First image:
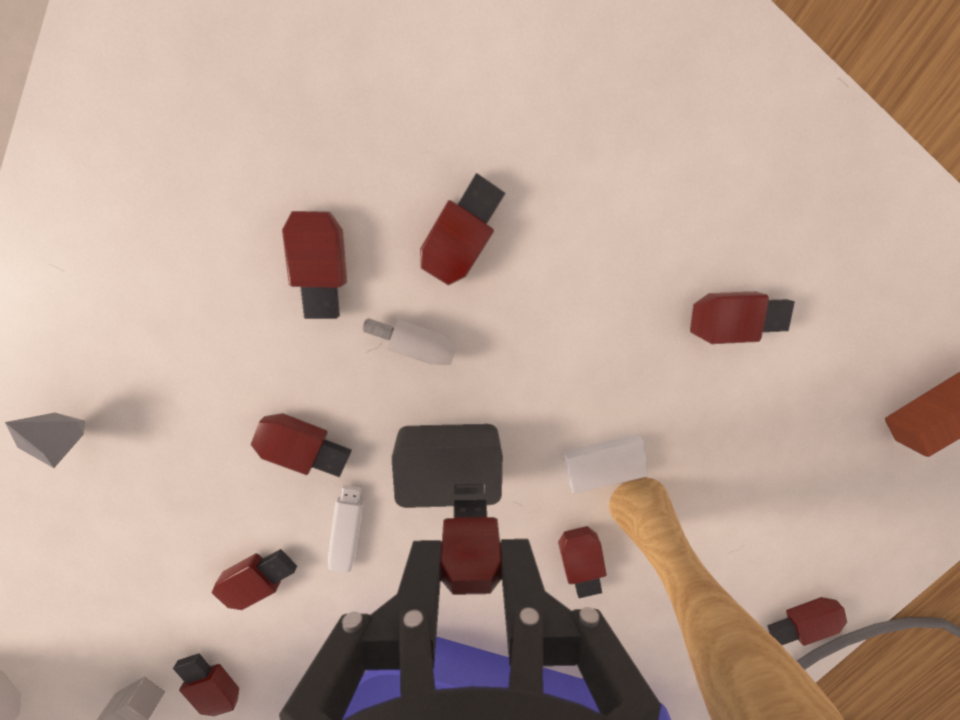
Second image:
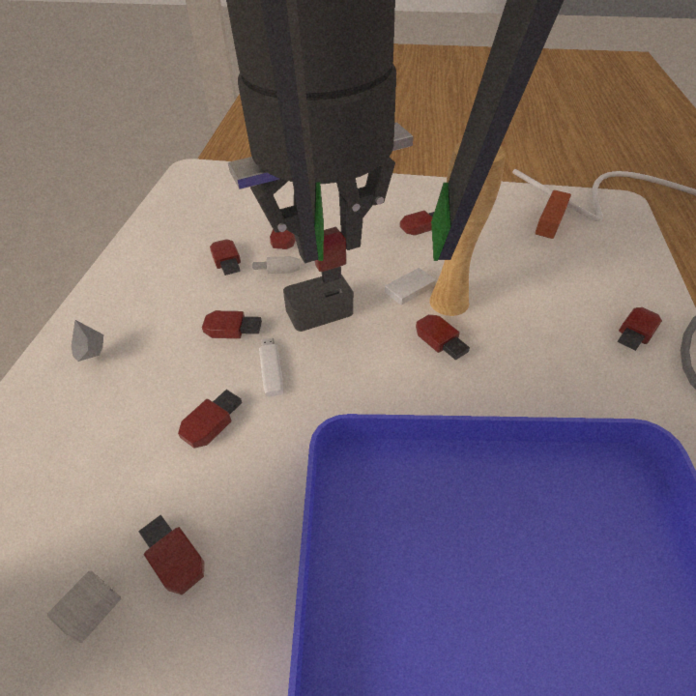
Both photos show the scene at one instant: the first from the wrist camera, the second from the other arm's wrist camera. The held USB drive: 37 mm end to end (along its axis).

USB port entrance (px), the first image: (469, 489)
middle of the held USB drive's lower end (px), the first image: (470, 504)
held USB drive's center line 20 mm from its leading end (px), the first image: (470, 544)
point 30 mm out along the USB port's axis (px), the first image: (472, 544)
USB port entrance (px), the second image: (332, 292)
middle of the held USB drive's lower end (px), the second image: (331, 279)
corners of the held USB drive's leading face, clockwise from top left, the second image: (321, 279), (338, 274), (341, 278), (324, 283)
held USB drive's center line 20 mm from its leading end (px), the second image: (330, 254)
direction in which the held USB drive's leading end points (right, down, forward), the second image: [0.02, 0.65, 0.76]
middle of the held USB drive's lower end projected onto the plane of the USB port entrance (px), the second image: (332, 291)
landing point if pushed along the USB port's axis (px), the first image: (469, 486)
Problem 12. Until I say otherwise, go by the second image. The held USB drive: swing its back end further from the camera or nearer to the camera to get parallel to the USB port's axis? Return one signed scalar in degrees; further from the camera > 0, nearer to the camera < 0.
+1
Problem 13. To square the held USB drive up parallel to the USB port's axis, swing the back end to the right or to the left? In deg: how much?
1 degree right
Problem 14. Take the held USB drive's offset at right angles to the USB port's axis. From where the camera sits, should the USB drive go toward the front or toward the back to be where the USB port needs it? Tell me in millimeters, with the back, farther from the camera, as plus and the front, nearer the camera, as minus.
-1 mm
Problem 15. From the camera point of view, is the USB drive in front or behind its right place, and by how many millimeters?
Behind, 1 mm
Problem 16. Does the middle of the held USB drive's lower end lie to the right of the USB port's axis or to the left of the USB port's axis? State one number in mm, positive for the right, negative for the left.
0
